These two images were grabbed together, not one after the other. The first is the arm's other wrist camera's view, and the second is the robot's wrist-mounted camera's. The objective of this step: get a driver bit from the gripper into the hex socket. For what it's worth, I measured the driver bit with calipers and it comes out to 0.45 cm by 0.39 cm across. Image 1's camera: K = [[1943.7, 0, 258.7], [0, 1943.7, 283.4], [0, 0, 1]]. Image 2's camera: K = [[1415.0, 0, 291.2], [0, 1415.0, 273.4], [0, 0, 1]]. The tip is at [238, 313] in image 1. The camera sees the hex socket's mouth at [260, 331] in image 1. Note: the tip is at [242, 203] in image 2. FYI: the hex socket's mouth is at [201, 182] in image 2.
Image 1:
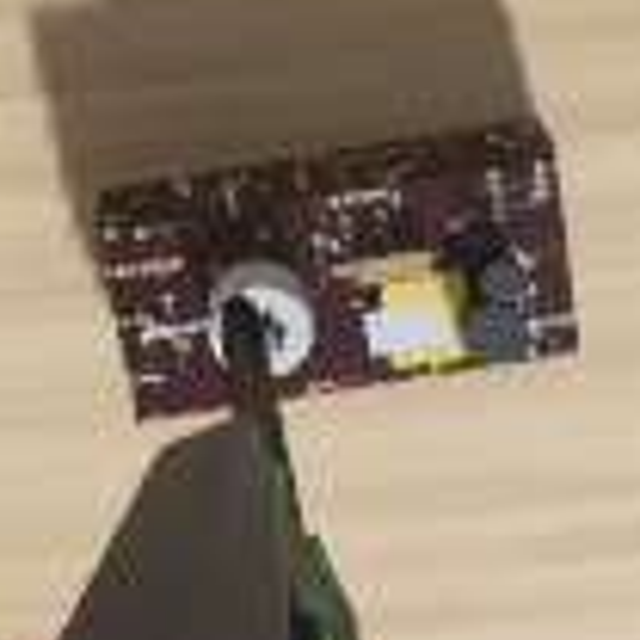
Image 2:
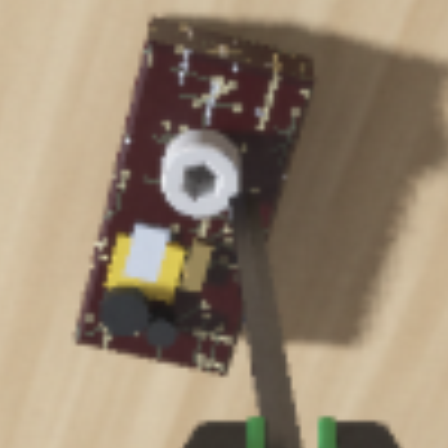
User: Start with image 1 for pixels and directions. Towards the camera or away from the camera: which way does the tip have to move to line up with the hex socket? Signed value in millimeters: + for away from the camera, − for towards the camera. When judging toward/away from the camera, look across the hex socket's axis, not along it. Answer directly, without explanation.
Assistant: +5
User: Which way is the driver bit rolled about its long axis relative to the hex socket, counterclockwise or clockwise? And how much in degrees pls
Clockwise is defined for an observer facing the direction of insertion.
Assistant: Can't tell exactly from this view: probably between 10 degrees counterclockwise and 43 degrees counterclockwise. I'd look again from closer, or from another side.
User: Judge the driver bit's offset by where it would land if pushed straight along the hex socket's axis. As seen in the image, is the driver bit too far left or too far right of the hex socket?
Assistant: Too far left
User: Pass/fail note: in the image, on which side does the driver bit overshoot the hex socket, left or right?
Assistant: Left
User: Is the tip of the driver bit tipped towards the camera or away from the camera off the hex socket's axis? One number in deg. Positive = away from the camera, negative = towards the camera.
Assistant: +5
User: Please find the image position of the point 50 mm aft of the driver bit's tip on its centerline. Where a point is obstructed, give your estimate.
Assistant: [271, 507]
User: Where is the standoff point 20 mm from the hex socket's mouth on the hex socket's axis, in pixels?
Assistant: [265, 414]
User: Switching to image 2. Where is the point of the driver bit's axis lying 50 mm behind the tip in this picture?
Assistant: [279, 433]
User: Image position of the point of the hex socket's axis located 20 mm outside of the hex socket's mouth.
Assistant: [198, 245]
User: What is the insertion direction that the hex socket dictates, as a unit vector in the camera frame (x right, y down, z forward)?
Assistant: [-0.04, -0.45, 0.89]
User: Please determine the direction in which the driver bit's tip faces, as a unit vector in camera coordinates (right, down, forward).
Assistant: [-0.11, -0.52, 0.85]
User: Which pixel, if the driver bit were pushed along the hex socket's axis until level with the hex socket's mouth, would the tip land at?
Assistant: [242, 182]
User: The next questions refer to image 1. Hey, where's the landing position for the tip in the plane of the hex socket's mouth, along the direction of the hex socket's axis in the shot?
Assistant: [237, 286]
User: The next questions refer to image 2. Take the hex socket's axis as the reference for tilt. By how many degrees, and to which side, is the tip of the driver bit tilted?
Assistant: 4° to the left
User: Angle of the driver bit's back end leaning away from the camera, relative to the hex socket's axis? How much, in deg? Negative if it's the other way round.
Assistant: +4
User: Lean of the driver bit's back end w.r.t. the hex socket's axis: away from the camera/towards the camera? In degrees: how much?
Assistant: away, 4 degrees
